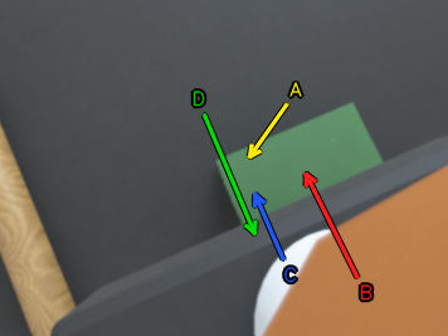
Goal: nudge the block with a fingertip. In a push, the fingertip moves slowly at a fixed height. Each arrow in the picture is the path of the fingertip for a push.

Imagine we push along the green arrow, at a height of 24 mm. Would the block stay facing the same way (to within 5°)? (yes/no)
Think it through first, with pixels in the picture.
The push goes from (204, 115) to (254, 233).
In the picture, it goes mostly down.
The center of mass is at (294, 169).
The push's line passes left of the center of mass.
Pushing down, left of the center of mass, turns it counterclockwise.
Answer: no
